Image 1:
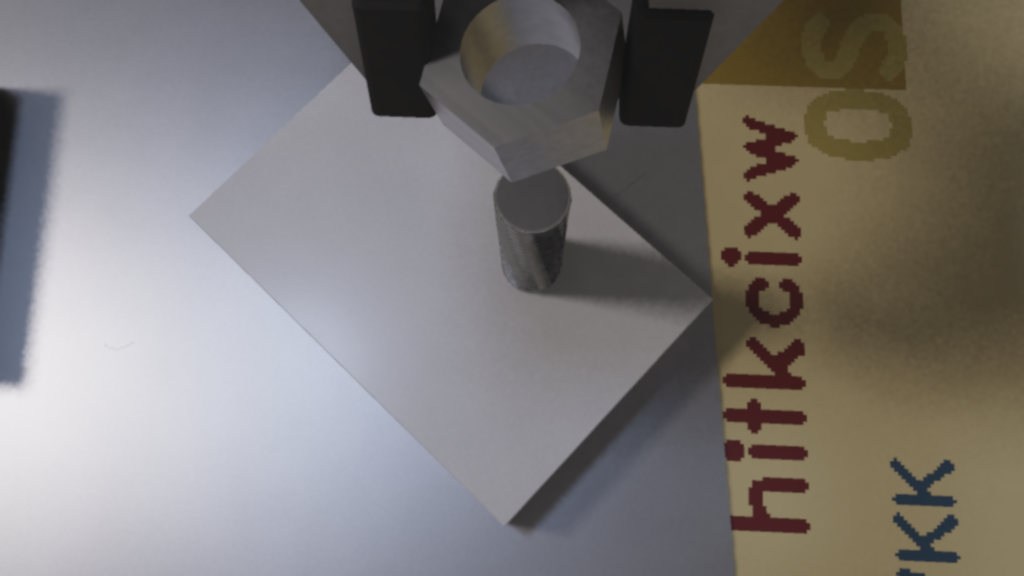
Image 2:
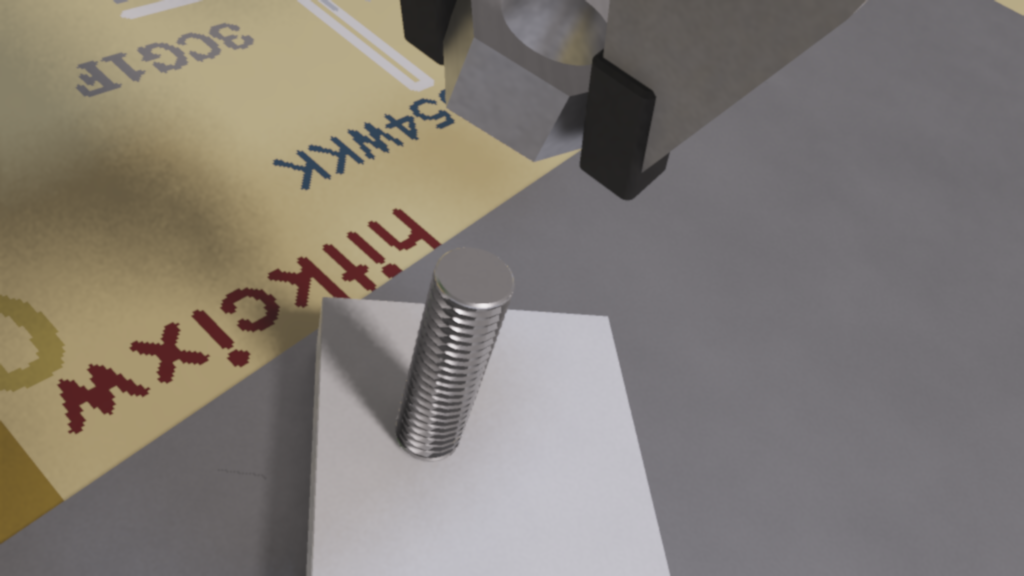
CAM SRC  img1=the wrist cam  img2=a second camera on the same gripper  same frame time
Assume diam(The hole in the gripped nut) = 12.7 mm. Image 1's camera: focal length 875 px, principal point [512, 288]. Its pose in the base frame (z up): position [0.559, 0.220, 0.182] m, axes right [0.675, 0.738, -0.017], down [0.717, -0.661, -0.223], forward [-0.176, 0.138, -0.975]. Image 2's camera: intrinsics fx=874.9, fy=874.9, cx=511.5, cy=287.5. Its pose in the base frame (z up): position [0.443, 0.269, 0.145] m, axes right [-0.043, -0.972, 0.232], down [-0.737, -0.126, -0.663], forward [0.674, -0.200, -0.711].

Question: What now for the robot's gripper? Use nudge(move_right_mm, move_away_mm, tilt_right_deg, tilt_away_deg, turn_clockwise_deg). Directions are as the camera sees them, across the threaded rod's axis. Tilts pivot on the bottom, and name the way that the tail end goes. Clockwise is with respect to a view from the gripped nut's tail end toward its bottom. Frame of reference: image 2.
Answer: nudge(0.7, 1.0, -7, 6, 0)
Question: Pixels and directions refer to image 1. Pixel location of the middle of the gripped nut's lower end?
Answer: [534, 93]
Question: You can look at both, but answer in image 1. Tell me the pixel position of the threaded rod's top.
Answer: [532, 195]
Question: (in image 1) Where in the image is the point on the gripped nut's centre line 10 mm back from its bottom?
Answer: [519, 49]
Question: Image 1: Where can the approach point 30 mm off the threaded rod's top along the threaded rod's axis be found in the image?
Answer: [534, 111]
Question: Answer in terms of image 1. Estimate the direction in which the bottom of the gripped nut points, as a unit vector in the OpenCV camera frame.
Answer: [0.18, 0.24, 0.95]
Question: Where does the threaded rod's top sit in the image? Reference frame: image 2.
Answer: [475, 275]
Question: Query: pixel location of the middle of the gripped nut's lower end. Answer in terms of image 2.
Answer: [524, 91]
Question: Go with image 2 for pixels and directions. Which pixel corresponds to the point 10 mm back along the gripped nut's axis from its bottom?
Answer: [557, 24]
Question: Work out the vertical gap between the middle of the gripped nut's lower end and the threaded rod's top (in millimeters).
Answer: 32 mm
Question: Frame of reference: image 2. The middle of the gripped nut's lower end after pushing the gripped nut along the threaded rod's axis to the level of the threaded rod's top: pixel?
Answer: [469, 278]
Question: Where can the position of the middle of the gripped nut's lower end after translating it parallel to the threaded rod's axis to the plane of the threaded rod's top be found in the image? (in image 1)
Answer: [532, 187]
